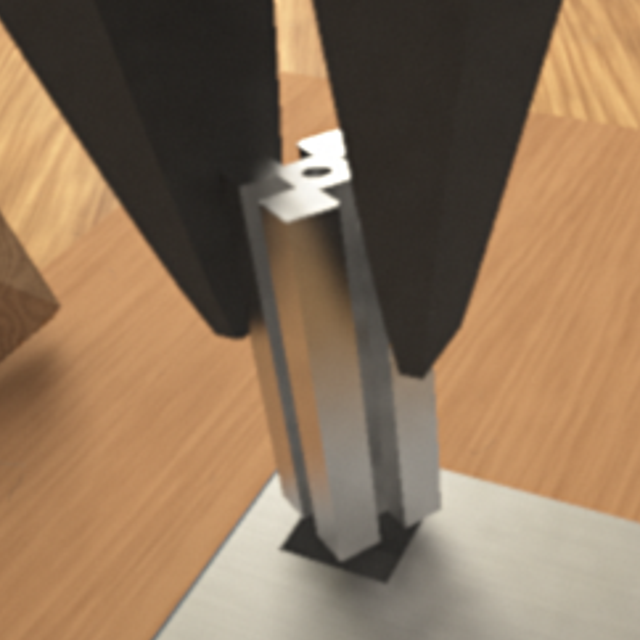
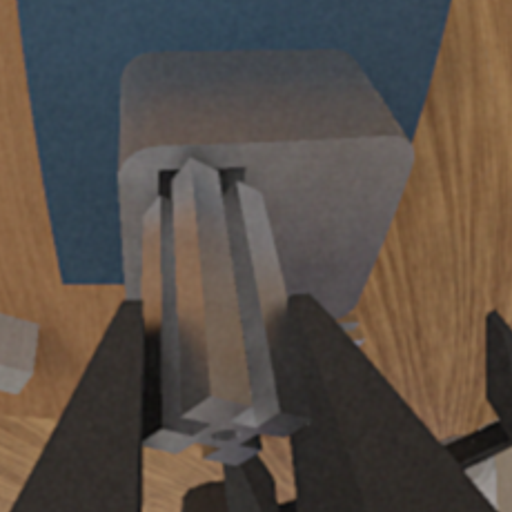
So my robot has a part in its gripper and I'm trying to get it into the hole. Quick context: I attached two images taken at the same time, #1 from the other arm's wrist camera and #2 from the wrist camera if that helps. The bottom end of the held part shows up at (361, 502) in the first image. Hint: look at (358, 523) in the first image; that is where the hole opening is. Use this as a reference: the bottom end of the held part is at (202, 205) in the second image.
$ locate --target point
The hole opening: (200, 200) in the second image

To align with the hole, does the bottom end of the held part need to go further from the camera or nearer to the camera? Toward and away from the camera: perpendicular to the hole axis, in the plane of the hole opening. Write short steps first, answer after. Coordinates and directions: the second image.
The second image: tip at (202, 205), hole at (200, 200)
The first image: tip at (361, 502), hole at (358, 523)
Let g be the gap along the axis, d the offset away from the second image's camera, and s the offset to the right in the second image
s ≈ 0.3 mm
In the second image it looks 1.2 mm out along the axis: 0.7 g + 0.71 d = 1.2
In the first image it looks 3.5 mm out along the axis: 0.66 g - 0.68 d - 0.3 s = 3.5
Solving: g = 3.6 mm, d = -1.8 mm
Answer: Further
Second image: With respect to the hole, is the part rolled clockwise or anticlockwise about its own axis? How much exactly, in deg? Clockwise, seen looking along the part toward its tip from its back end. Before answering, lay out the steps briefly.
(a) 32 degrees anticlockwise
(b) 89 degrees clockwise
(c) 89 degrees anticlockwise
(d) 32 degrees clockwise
Across its tip, its midline runs from (166, 188) to (236, 220)
Matched to the hole, that would run from (159, 205) to (244, 204)
So it's rolled about 32° clockwise
Answer: d
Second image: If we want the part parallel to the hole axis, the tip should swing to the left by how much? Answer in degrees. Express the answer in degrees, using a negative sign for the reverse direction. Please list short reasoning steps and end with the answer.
Tip at (202, 205)
50 mm back along its center line: (221, 391)
If it were straight, that would be at (229, 400)
The difference has a component of 7.1 px to the left
At about 5.92 px/mm, that's 7.1 / 5.92 = 1.2 mm
Its back end leans asin(1.2 / 50) = 1° that way, so its tip points to the right
Answer: 1
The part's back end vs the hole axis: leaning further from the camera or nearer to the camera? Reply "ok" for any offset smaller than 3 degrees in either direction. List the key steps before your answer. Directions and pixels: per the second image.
If it were straight, the part would be seen about 45° from end-on
It's seen about 40° from end-on
Its back end leans 45 - 40 = 5° nearer to the camera, so its tip points further from the camera
Answer: Nearer
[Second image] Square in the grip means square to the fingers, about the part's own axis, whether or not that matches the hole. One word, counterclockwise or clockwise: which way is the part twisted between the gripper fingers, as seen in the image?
clockwise
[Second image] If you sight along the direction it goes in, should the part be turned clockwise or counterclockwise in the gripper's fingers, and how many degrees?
Counterclockwise, 32 degrees
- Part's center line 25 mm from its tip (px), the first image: (345, 383)
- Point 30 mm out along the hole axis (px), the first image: (337, 392)
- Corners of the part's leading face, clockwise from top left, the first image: (282, 495), (378, 450), (441, 509), (341, 561)
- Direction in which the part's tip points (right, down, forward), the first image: [0.05, 0.73, 0.68]
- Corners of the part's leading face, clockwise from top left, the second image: (190, 157), (261, 193), (212, 246), (143, 215)
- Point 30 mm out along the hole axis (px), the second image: (214, 301)
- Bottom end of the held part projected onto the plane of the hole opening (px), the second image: (200, 194)
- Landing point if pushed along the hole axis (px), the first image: (363, 516)
